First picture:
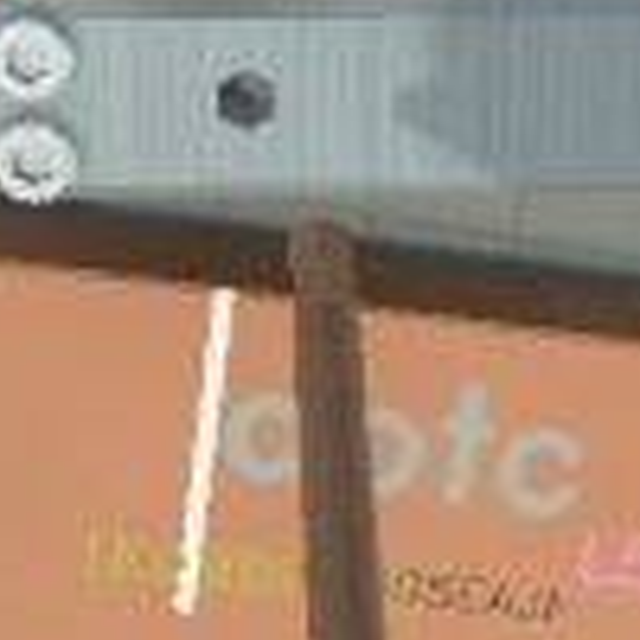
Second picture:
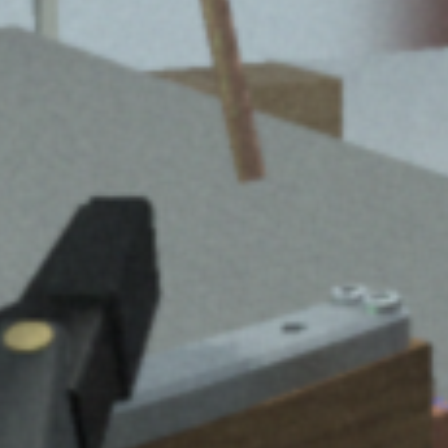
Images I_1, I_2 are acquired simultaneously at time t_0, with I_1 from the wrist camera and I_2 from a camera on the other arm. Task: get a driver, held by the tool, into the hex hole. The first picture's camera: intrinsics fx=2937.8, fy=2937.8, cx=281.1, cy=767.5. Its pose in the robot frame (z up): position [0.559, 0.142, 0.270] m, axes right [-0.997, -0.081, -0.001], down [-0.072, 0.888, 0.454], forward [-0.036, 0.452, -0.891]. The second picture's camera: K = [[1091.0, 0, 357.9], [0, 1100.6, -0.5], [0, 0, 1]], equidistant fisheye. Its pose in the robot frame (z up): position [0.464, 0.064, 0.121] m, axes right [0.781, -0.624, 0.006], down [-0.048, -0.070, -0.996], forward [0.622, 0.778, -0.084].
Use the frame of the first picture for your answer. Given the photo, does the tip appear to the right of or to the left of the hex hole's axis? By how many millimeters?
right, 5.1 mm
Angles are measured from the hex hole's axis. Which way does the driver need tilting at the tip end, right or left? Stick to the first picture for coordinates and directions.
Right
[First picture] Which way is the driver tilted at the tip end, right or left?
Left
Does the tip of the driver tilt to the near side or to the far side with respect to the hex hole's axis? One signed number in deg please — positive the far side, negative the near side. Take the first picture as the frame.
-11
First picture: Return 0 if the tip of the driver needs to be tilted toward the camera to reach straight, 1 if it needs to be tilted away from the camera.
1
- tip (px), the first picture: (320, 241)
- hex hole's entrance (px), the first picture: (246, 100)
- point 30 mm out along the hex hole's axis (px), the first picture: (242, 268)
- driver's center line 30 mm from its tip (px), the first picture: (340, 531)
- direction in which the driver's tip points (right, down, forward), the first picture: [-0.03, -0.70, 0.72]
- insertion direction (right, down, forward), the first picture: [0.00, -0.55, 0.83]
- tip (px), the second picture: (252, 180)
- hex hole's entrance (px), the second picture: (293, 327)
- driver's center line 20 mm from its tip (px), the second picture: (224, 50)
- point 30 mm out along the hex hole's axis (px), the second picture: (278, 138)
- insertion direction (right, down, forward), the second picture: [0.07, 1.00, 0.00]
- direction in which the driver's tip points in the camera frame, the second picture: [0.22, 0.97, -0.11]
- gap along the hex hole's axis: 24.3 mm
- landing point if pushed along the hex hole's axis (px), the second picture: (266, 335)
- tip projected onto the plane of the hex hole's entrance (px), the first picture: (317, 107)
